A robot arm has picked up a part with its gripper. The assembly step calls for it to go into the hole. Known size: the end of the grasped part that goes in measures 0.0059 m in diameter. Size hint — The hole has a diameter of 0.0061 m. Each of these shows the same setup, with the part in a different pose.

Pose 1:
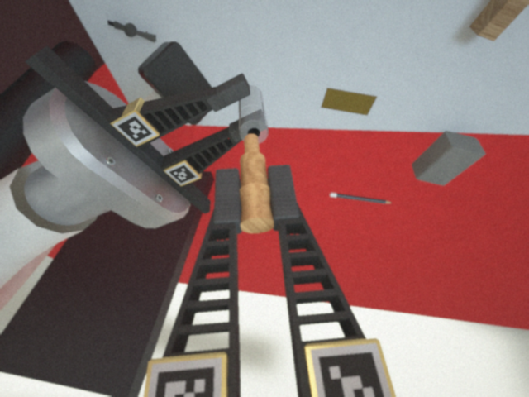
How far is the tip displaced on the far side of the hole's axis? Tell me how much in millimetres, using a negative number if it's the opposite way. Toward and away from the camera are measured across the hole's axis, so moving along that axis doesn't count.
-6.0
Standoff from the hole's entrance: 12.2 mm

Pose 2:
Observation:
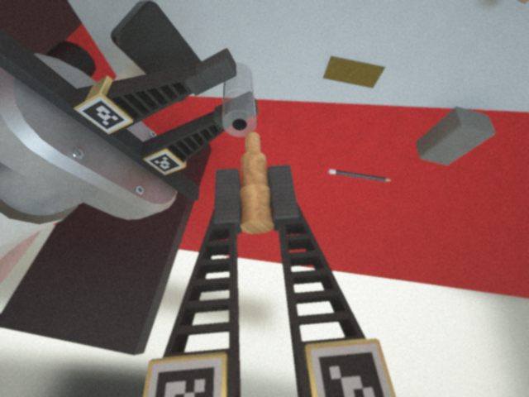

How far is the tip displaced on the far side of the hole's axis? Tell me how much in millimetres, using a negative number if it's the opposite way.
4.3
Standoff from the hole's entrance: 2.7 mm

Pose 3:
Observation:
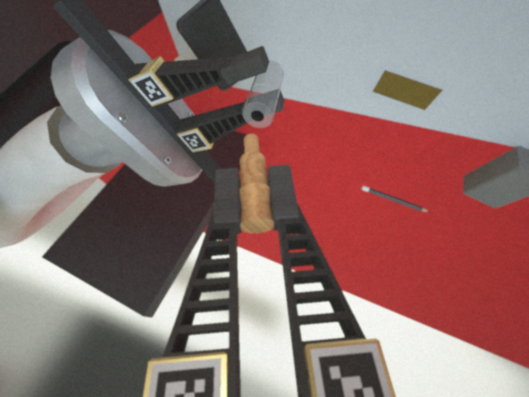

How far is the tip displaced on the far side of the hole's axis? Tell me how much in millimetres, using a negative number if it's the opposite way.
1.3
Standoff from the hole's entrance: 13.1 mm

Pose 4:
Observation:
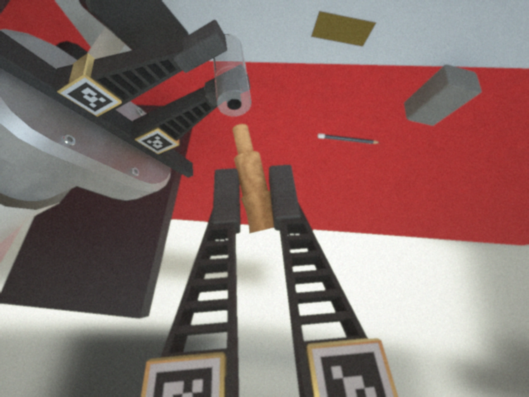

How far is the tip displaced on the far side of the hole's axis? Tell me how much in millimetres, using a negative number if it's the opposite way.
0.5
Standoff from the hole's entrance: 11.6 mm

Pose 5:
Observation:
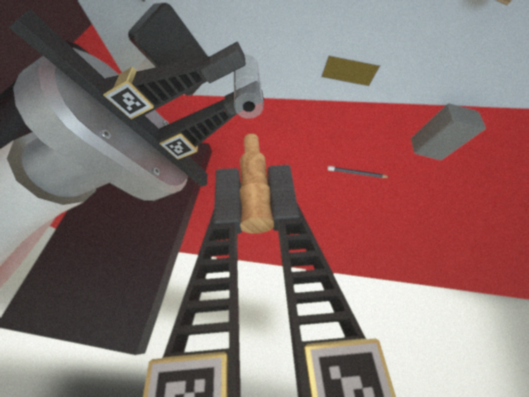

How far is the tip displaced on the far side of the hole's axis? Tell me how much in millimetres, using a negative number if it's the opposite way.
0.0
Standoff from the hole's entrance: 21.4 mm

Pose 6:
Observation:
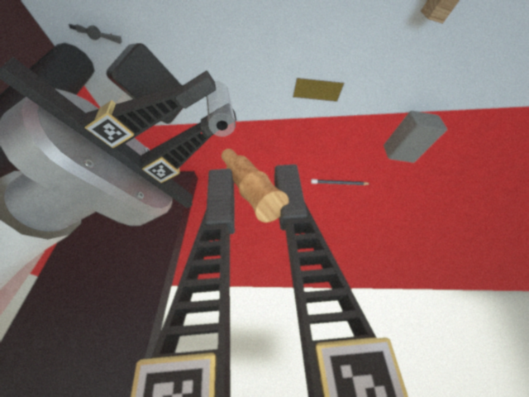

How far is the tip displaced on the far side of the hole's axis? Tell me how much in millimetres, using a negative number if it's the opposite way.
-3.4
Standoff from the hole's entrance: 26.9 mm

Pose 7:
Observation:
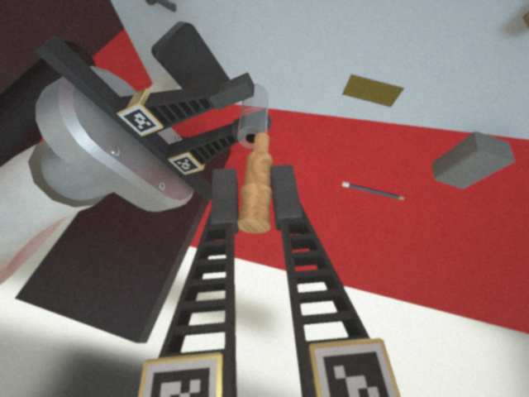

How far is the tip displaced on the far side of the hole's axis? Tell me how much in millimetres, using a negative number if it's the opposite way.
-9.5
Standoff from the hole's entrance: 9.0 mm

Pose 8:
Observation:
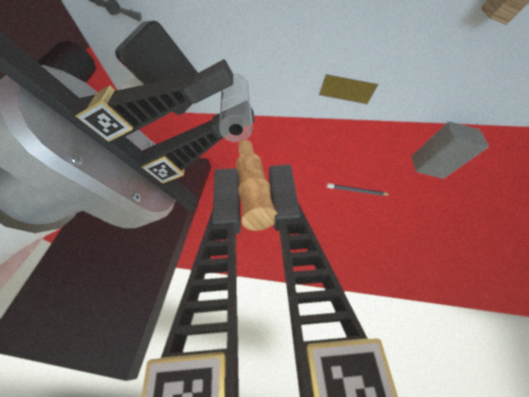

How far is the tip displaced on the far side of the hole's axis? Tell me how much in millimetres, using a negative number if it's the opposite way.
5.8
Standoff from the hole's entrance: 3.3 mm
